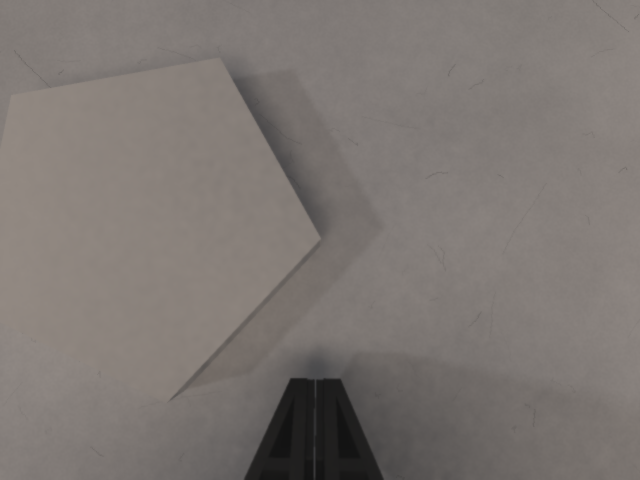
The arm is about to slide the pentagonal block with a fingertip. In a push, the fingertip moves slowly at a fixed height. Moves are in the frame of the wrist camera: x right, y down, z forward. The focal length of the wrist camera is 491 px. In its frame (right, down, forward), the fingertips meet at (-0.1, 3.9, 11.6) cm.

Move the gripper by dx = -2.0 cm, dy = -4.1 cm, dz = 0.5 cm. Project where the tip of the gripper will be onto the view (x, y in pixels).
(234, 230)

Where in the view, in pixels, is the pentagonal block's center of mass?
(149, 221)

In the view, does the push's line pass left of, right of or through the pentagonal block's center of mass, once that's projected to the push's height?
Right of it

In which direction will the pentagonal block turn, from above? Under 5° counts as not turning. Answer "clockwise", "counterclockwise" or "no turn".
counterclockwise
